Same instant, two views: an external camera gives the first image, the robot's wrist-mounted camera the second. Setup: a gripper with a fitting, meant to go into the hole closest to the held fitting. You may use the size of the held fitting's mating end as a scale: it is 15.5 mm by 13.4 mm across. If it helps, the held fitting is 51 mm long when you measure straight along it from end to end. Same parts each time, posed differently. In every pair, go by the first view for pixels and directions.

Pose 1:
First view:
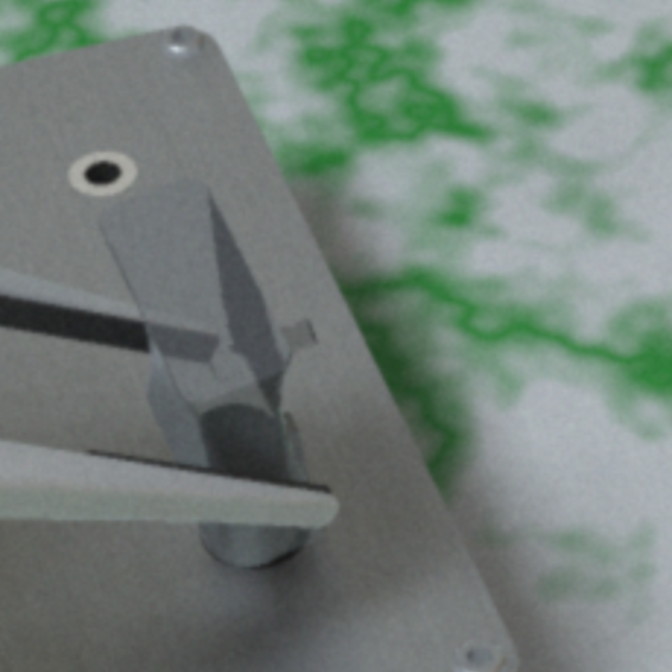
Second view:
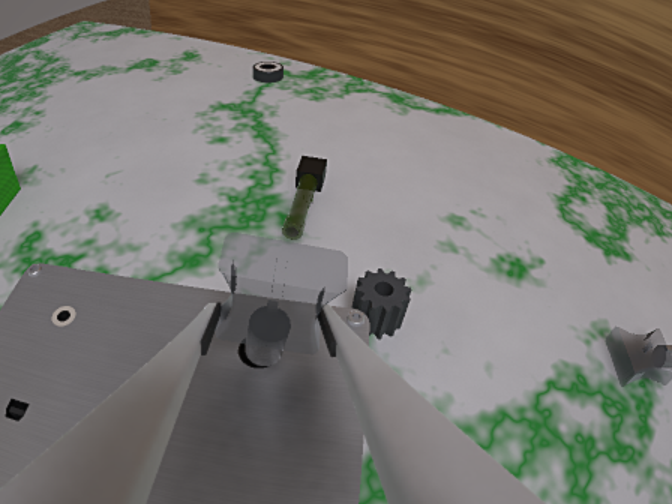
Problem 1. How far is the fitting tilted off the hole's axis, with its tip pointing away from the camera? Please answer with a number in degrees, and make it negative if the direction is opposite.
9

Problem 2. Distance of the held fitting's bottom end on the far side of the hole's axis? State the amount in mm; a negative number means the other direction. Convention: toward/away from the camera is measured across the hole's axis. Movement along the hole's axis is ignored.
-2.1

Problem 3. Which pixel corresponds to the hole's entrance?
[255, 529]

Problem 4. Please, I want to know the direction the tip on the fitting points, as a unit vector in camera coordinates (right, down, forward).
[0.09, 0.57, 0.82]

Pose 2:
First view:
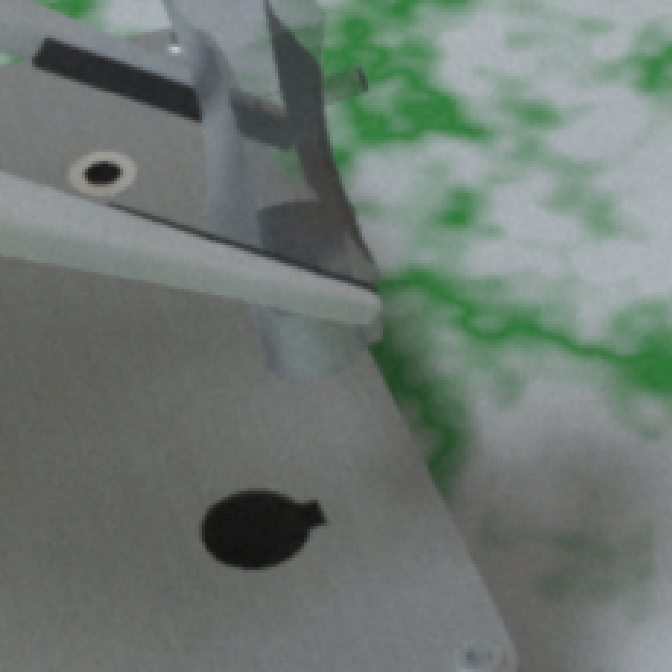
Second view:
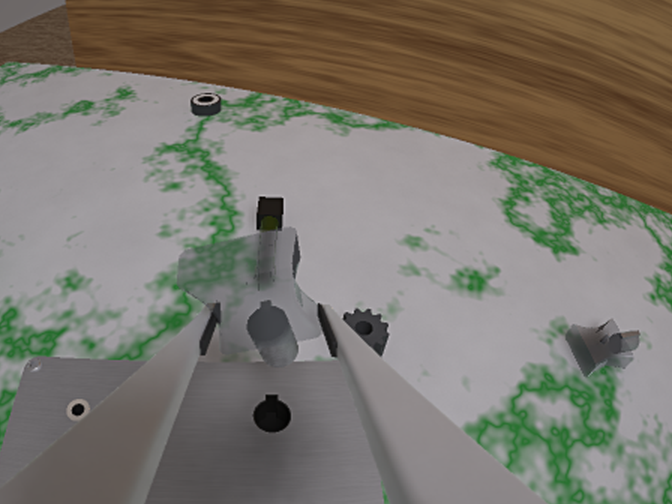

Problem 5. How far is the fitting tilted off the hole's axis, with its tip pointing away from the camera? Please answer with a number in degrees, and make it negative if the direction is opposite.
-13

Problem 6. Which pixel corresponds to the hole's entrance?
[255, 529]

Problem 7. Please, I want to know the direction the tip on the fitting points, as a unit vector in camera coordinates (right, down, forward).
[0.18, 0.82, 0.54]

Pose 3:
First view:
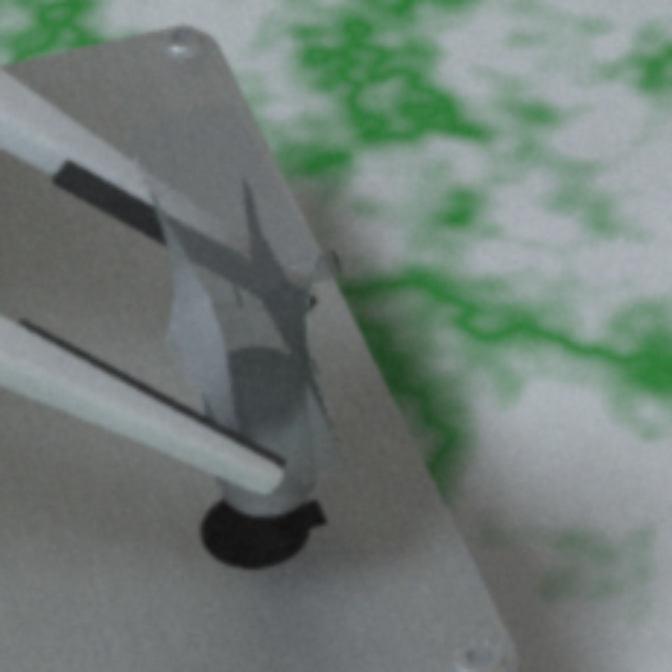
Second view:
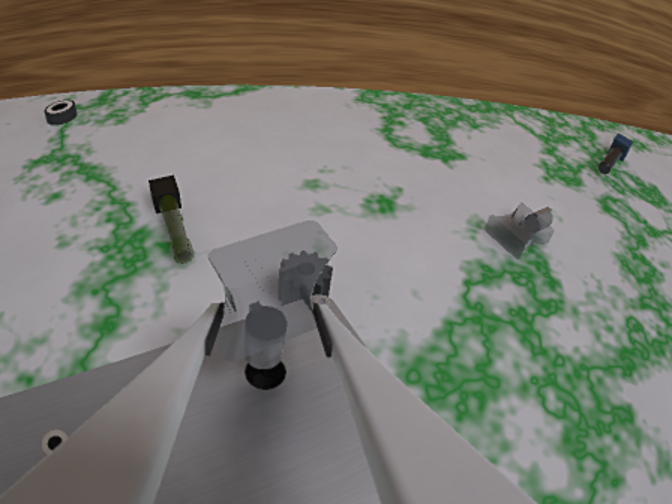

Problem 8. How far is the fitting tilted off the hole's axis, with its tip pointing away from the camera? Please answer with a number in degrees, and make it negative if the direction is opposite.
3

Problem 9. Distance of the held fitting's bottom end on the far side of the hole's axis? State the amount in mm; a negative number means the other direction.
0.5

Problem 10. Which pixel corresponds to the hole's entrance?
[255, 529]

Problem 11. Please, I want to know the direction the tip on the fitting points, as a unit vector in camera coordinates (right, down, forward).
[0.08, 0.65, 0.75]

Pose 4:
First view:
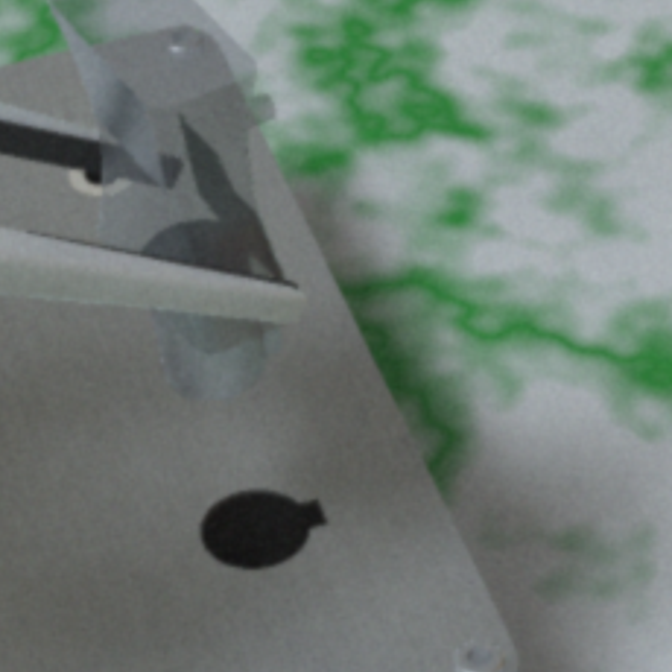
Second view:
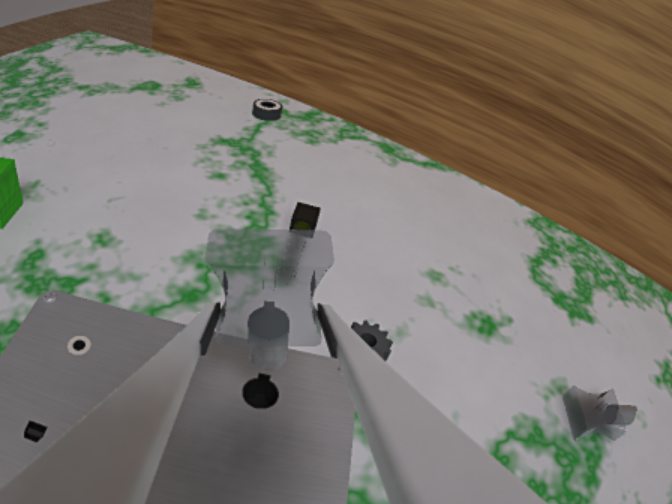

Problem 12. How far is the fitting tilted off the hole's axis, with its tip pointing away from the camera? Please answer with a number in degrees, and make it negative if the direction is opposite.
-5

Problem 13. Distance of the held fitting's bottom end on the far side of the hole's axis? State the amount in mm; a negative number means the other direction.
-0.7

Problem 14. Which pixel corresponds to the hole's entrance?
[255, 529]

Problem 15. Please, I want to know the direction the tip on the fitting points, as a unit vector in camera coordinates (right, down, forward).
[0.12, 0.75, 0.65]

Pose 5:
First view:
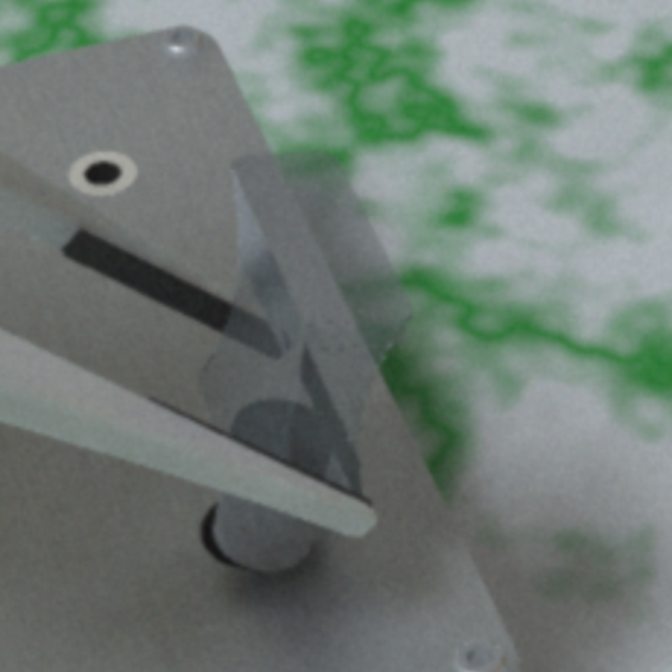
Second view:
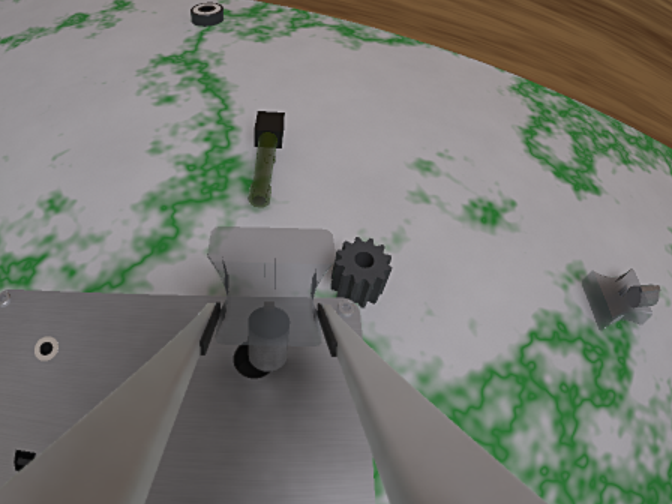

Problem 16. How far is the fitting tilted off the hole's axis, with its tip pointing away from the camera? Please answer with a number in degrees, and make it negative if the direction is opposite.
-2

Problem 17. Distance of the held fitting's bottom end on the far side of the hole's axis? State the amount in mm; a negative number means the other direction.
-4.6

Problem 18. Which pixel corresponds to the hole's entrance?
[255, 529]

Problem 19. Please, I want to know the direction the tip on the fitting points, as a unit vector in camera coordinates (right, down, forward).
[-0.17, 0.72, 0.67]
